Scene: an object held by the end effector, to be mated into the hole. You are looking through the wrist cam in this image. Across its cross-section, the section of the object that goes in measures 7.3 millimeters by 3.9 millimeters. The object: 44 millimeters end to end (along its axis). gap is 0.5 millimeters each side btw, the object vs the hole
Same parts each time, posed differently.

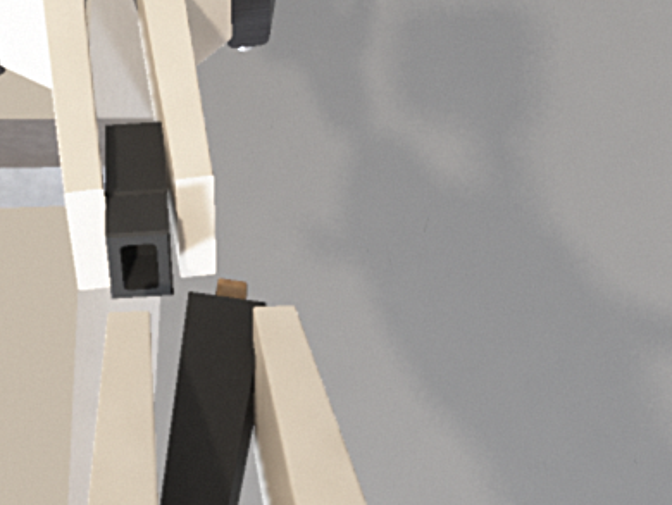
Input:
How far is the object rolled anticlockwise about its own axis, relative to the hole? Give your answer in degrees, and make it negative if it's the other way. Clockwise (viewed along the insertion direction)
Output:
-2
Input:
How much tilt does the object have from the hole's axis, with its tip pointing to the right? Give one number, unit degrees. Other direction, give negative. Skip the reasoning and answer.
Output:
13
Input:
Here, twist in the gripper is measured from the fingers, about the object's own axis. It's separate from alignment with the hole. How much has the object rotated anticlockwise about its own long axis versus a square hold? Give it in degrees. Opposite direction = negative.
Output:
0
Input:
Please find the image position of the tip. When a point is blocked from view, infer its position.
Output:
(232, 298)
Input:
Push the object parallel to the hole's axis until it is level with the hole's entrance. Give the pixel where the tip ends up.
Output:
(231, 288)

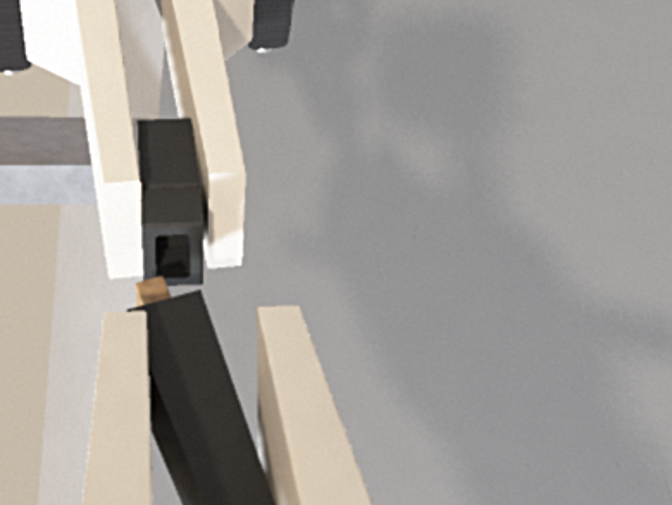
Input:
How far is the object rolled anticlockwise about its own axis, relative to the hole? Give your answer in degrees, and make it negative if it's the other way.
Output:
0
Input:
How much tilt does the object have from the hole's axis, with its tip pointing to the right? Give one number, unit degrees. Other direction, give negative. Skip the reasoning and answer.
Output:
-16
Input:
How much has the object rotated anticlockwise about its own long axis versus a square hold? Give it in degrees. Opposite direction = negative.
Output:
-1
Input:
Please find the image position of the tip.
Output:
(149, 296)
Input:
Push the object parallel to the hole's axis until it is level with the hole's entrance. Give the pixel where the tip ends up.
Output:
(147, 260)

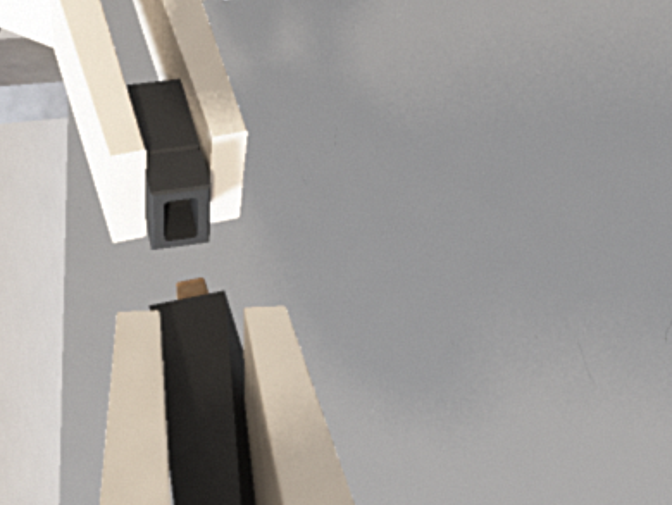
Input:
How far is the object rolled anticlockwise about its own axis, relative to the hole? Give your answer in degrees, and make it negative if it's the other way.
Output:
13
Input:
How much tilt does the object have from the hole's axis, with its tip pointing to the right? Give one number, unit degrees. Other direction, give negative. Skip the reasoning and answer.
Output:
6
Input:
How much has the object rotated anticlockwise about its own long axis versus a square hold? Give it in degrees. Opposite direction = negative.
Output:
13
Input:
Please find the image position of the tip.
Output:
(195, 297)
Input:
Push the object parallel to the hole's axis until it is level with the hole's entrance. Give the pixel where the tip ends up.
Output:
(181, 235)

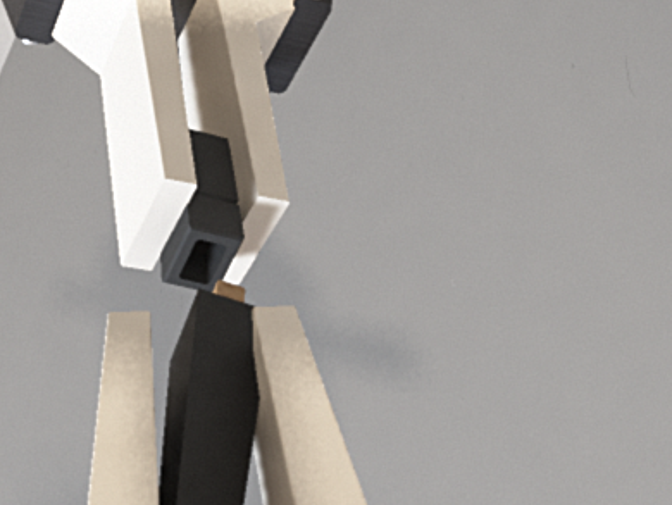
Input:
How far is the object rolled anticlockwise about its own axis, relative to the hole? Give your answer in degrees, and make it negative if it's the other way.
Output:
5
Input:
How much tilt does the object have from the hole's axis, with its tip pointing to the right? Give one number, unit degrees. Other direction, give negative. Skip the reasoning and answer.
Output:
11
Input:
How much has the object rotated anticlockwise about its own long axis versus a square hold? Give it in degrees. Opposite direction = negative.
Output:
-16
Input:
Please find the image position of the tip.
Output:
(224, 301)
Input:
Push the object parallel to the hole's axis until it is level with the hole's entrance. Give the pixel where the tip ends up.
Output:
(216, 237)

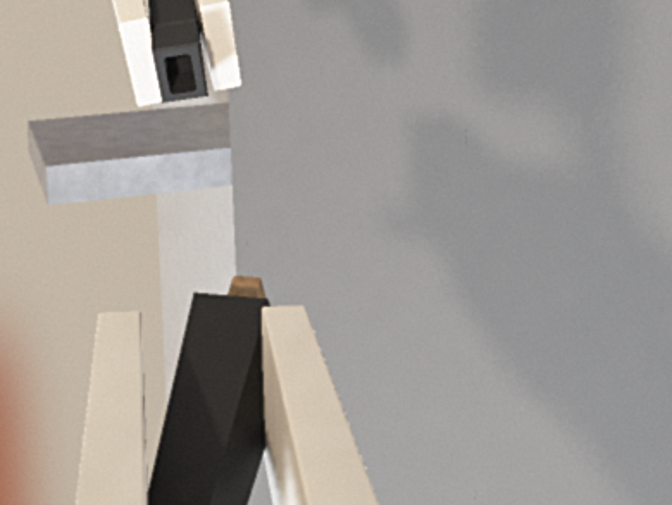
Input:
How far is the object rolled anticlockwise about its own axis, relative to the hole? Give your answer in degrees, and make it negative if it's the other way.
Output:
5
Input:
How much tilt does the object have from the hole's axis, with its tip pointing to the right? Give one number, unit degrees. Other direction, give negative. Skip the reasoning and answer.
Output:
20
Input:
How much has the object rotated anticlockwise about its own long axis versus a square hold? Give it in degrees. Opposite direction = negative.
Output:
14
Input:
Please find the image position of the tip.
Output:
(252, 294)
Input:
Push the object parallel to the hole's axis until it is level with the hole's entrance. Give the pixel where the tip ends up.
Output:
(217, 69)

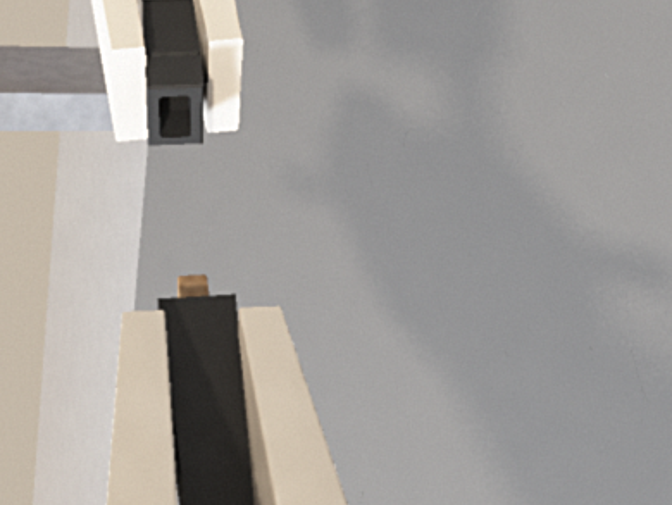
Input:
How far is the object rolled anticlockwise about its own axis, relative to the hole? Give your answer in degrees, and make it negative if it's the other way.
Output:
0
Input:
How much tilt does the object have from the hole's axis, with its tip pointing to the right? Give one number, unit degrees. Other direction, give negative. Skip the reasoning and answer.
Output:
-1
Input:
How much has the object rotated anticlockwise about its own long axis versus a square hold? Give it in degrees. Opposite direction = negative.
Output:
0
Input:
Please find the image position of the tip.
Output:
(192, 292)
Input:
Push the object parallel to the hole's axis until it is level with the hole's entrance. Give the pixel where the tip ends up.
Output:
(180, 157)

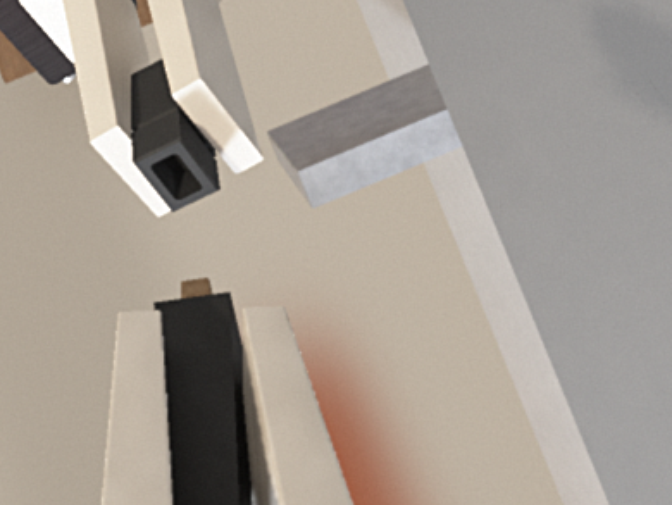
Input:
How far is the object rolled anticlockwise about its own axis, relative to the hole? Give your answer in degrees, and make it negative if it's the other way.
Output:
-20
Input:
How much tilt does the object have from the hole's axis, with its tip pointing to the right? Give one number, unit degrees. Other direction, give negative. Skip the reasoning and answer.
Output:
1
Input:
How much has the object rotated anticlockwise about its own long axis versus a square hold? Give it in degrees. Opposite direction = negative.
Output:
10
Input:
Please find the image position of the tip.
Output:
(199, 297)
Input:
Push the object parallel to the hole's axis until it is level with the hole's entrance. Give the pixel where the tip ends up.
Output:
(190, 191)

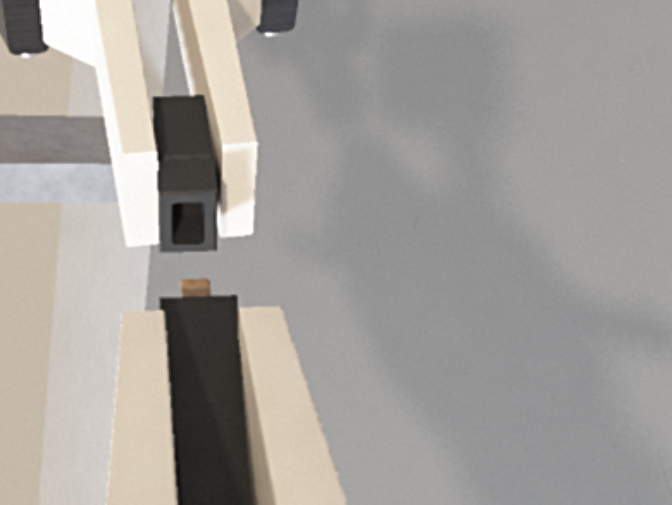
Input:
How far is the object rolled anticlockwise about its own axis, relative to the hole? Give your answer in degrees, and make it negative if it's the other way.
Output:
0
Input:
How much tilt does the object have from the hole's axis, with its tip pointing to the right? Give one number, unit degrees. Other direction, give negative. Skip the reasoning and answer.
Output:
0
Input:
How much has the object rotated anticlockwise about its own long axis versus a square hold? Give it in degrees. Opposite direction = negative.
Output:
0
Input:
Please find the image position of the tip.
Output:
(194, 297)
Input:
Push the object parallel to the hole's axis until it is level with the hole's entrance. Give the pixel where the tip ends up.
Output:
(188, 223)
